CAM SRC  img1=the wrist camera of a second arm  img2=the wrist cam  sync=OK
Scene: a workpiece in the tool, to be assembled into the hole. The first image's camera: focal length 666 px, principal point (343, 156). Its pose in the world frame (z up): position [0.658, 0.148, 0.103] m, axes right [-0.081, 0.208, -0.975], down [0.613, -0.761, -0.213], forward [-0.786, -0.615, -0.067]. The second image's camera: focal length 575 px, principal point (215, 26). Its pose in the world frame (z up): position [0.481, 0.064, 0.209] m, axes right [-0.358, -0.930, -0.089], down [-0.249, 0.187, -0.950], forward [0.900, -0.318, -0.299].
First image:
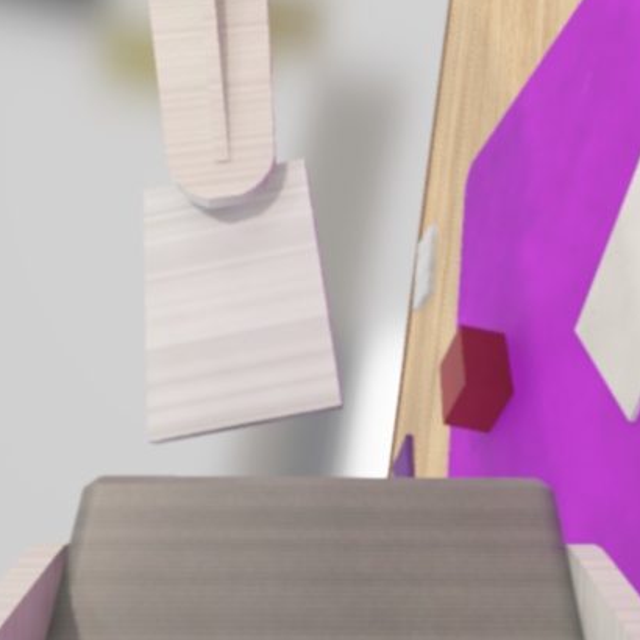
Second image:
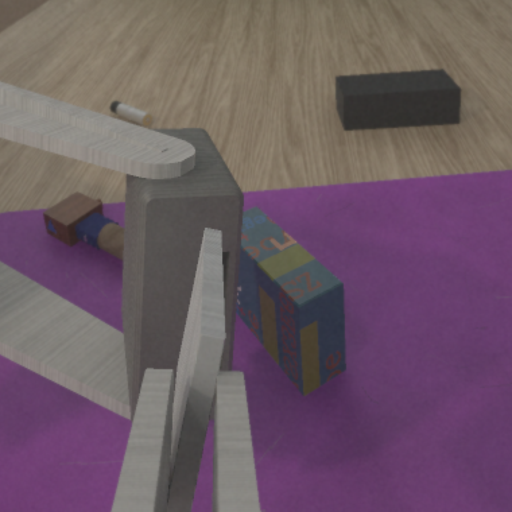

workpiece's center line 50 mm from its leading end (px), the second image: (192, 438)
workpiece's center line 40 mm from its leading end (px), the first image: (229, 224)
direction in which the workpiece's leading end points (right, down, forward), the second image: [0.00, 0.01, 1.00]
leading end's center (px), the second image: (199, 297)
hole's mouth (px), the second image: (216, 312)
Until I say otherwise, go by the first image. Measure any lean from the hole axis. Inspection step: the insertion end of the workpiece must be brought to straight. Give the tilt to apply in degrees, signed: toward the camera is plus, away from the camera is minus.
12.0°
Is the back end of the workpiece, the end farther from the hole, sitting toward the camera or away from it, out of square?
Toward the camera
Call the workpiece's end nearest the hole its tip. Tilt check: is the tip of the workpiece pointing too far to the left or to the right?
right
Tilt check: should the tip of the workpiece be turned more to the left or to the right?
left
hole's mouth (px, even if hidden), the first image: (321, 515)
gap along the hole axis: 13 mm
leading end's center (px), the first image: (246, 425)
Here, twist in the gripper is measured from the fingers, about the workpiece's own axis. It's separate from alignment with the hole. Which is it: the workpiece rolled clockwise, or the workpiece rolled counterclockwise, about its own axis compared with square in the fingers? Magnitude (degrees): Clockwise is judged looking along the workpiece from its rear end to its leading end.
clockwise, 9.4°
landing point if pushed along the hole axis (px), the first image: (239, 501)
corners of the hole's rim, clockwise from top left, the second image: (210, 252), (229, 251), (221, 369), (203, 371)
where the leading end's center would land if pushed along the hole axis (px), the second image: (190, 269)
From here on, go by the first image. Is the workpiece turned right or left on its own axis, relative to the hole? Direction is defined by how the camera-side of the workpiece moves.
left
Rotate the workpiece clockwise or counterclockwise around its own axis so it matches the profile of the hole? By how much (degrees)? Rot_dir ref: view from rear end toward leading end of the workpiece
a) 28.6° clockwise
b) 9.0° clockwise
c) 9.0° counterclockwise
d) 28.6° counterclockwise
c
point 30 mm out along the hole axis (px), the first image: (324, 355)
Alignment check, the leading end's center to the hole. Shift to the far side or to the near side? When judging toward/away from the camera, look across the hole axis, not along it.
far side
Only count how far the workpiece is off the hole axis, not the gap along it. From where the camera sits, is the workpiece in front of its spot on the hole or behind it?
in front
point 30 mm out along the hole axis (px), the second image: (244, 396)
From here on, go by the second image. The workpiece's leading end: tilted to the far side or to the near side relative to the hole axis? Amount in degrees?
far side, 13.2°
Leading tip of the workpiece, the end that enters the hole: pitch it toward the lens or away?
Toward the lens
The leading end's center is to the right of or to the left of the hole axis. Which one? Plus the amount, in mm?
left, 3 mm
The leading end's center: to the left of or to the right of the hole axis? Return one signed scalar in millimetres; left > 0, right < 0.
3
